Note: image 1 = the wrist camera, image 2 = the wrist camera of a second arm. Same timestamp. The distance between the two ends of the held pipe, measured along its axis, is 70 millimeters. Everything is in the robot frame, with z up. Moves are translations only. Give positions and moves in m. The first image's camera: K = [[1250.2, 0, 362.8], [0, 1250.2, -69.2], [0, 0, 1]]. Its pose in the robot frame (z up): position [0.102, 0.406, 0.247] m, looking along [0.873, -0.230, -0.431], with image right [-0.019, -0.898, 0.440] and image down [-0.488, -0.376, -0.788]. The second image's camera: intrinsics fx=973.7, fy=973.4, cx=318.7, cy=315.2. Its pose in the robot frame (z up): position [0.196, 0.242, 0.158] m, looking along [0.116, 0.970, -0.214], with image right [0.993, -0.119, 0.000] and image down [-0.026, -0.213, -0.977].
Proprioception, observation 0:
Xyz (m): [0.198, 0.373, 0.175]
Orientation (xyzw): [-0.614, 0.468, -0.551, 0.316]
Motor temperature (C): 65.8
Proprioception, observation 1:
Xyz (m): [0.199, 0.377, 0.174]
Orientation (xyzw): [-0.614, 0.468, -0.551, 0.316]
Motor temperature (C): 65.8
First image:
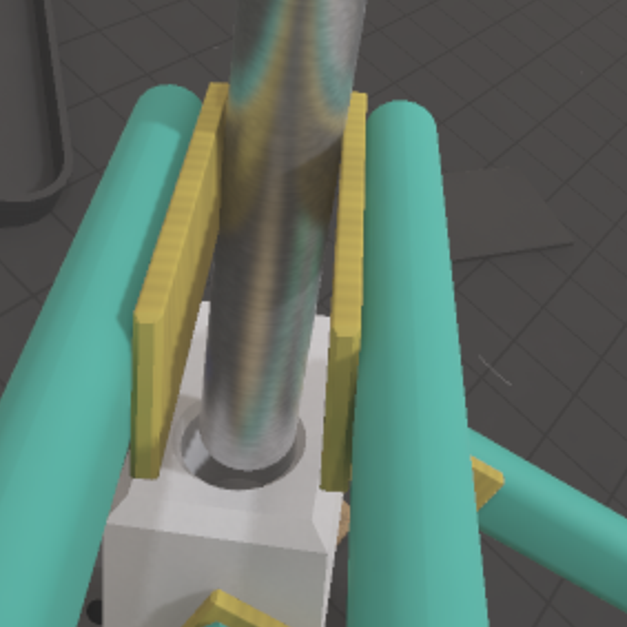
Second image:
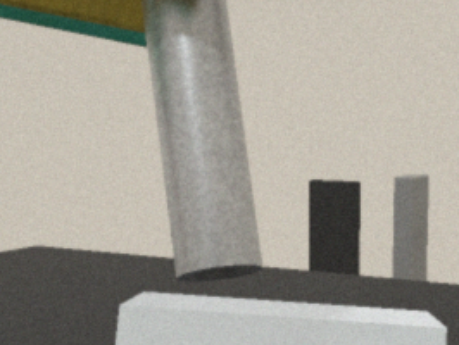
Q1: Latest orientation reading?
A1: [-0.614, 0.468, -0.551, 0.316]
